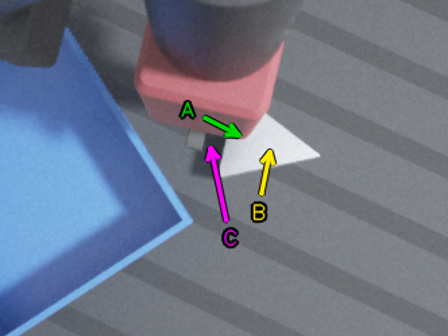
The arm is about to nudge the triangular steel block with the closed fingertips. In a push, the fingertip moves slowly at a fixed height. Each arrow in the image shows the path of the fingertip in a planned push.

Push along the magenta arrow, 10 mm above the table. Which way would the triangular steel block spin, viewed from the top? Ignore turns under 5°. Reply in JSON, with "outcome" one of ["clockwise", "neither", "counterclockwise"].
{"outcome": "clockwise"}
